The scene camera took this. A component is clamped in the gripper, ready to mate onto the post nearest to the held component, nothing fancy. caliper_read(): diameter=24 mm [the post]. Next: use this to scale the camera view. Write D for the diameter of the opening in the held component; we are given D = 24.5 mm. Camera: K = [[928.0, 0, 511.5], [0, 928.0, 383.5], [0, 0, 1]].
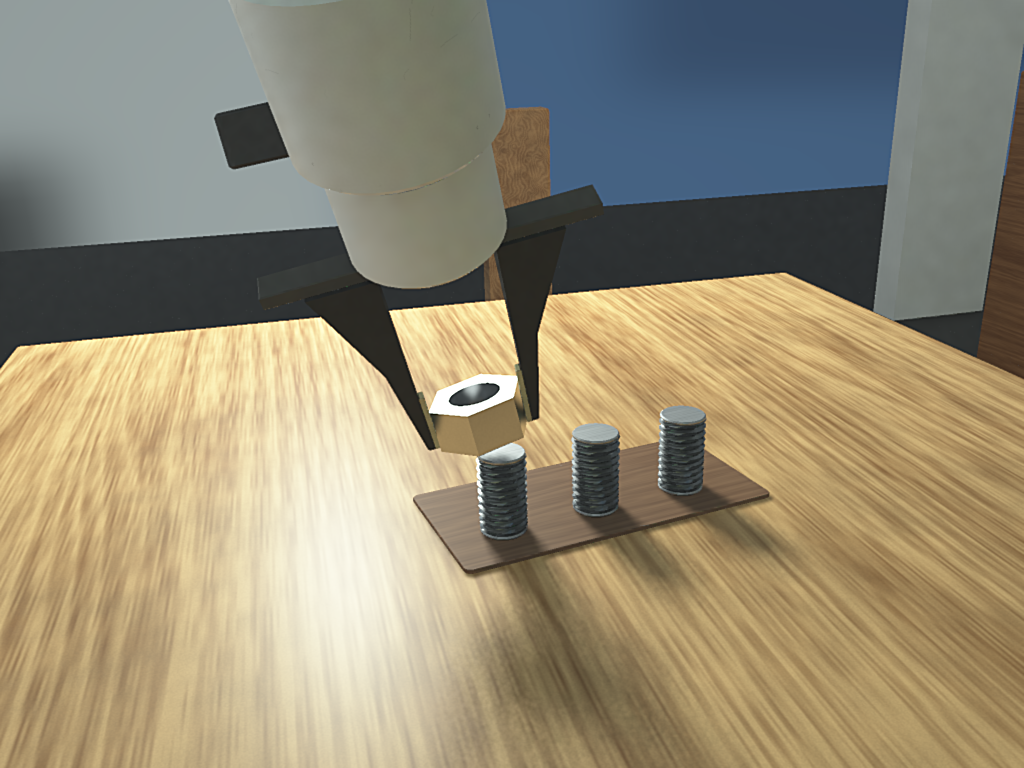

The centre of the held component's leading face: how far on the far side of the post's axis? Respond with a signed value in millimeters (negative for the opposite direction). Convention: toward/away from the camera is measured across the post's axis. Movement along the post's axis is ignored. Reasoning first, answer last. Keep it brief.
Bottom at (485, 433), post at (501, 451)
Gap along the axis ≈ 11.9 mm
Pushed straight on, it lands at (486, 457)
Its miss has a component of 5.0 px towards the camera
Scale that way ≈ 0.91 px/mm
Offset = 5.0 / 0.91 = 5.5 mm
=> -5.5
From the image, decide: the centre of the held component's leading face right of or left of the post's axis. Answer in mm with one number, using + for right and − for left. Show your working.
Bottom at (485, 433), post at (501, 451)
Gap along the axis ≈ 11.9 mm
Pushed straight on, it lands at (486, 457)
Its miss has a component of 14.8 px left
Scale that way ≈ 2.14 px/mm
Offset = 14.8 / 2.14 = 6.9 mm
=> -6.9
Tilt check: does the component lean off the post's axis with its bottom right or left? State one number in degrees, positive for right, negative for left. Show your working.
Bottom at (485, 433)
20 mm back along its center line: (474, 395)
If it were straight, that would be at (483, 393)
The difference has a component of 9.4 px left
At about 2.22 px/mm, that's 9.4 / 2.22 = 4.2 mm
Its top leans asin(4.2 / 20) = 12° that way, so its bottom points right
=> 12
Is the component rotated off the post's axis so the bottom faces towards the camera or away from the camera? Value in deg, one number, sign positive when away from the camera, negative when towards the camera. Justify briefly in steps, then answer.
If it were straight, the component would be seen about 66° from end-on
It's seen about 65° from end-on
Its top leans 66 - 65 = 1° towards the camera, so its bottom points away from the camera
=> 1
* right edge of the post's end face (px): (524, 450)
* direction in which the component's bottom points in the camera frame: [0.24, 0.90, 0.38]
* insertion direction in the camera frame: [0.03, 0.93, 0.35]
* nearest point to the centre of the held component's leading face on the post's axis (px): (500, 428)
